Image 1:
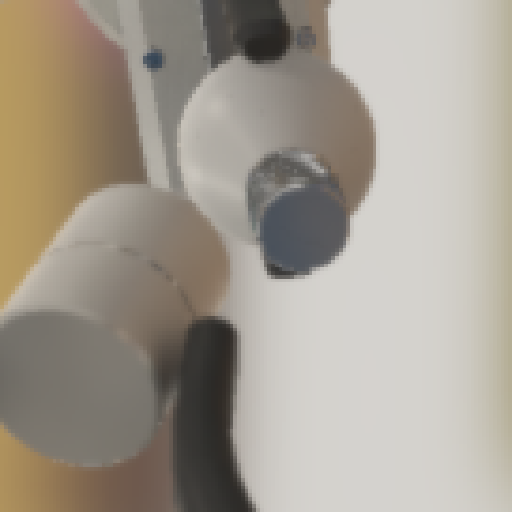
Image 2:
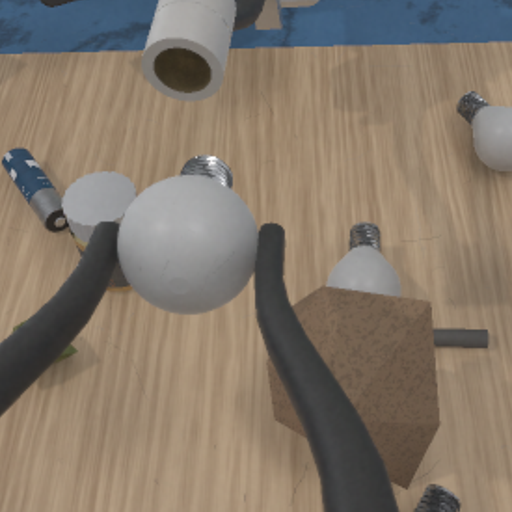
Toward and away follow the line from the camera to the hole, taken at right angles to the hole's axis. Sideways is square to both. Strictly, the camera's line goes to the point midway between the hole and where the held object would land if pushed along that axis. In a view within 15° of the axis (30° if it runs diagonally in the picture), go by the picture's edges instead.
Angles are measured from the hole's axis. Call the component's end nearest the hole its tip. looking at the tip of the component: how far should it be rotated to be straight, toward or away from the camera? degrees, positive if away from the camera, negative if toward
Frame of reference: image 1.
+14°
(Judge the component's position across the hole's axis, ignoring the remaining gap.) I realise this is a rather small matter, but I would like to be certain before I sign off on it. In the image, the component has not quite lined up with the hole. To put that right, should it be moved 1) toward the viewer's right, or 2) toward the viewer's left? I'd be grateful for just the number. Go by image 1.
2
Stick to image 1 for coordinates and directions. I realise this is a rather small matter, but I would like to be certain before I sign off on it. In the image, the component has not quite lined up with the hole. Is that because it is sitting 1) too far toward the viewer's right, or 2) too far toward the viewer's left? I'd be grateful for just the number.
1
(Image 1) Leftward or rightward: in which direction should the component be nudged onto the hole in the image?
Leftward
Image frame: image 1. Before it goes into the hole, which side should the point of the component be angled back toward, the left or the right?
It should be angled back toward the left.
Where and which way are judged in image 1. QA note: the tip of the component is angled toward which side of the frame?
Right
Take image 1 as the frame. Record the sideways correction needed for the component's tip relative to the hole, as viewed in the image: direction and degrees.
Left, 15°
